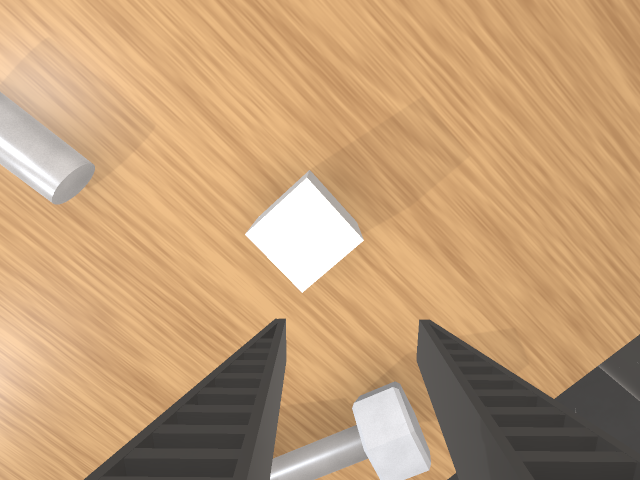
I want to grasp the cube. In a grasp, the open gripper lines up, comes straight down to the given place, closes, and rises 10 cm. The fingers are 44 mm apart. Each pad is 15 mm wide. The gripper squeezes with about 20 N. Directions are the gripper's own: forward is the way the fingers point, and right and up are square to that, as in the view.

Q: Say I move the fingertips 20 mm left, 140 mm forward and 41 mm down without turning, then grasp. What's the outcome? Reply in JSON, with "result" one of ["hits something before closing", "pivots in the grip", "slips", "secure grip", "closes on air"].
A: {"result": "closes on air"}

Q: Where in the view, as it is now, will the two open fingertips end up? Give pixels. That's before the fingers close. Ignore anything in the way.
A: (276, 292) and (339, 293)

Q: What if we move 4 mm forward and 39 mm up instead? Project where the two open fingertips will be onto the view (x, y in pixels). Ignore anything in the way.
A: (284, 222) and (423, 223)

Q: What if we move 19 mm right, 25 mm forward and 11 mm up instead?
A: (339, 281) and (452, 281)
